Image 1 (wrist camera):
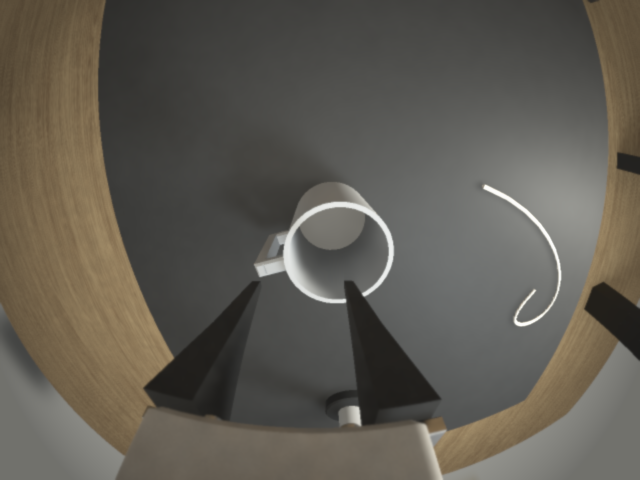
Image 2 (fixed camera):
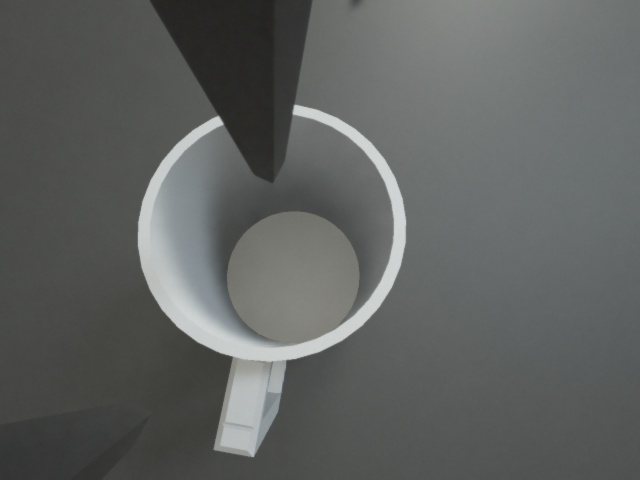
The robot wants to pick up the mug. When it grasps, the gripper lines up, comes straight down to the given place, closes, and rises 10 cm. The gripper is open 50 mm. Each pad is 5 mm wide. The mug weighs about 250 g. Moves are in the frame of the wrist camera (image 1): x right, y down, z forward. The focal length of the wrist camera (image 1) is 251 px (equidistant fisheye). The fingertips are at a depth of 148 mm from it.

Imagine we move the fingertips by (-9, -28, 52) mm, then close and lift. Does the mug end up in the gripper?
Yes.

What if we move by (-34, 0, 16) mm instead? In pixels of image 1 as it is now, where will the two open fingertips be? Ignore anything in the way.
(219, 278) and (290, 279)

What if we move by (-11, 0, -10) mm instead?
(239, 286) and (326, 286)

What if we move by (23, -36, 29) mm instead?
(302, 226) and (372, 226)

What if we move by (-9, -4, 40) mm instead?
(261, 269) and (326, 269)

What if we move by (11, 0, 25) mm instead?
(284, 278) and (356, 277)

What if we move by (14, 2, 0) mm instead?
(284, 287) and (367, 286)

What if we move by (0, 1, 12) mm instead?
(265, 282) and (342, 282)
